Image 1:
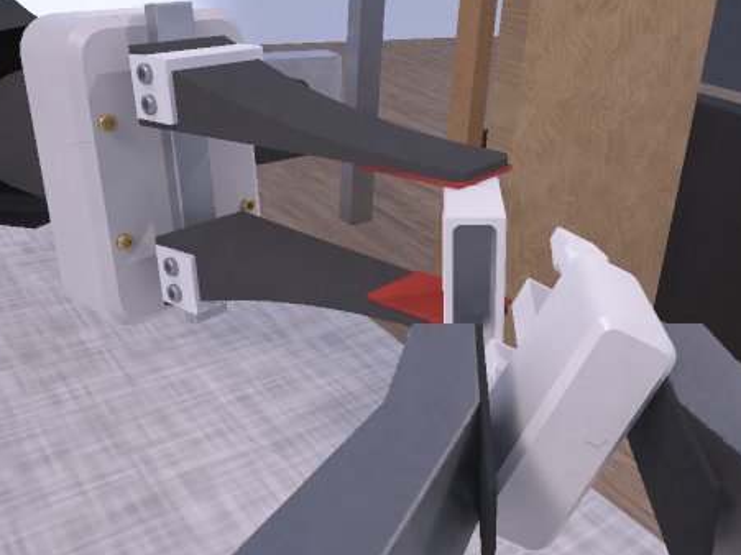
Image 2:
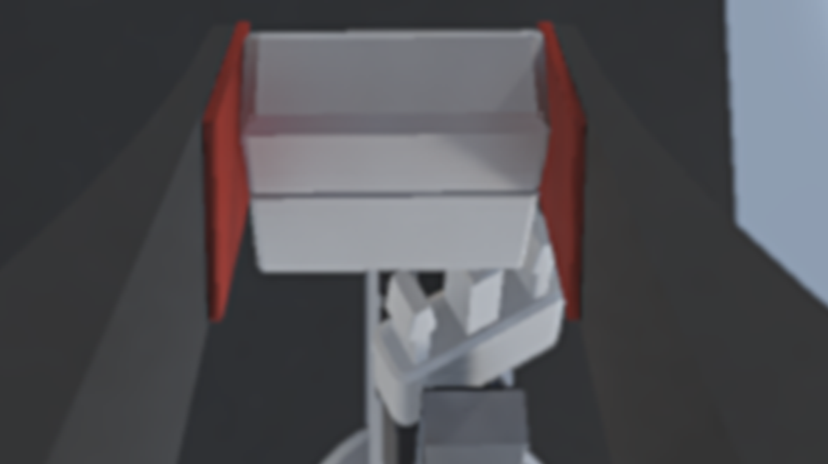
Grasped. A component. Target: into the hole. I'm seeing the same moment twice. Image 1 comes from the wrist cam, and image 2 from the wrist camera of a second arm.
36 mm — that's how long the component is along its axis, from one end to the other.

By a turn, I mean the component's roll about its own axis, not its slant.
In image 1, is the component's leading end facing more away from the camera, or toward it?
Away
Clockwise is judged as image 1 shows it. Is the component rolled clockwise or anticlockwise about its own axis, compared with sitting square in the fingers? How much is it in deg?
28° clockwise
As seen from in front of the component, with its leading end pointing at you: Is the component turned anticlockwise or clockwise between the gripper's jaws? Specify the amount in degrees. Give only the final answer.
28° anticlockwise
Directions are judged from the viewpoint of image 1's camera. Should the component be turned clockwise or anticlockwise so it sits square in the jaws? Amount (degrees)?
28° anticlockwise
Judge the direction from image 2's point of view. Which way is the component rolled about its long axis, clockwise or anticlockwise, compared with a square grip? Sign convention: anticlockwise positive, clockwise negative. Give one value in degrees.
28
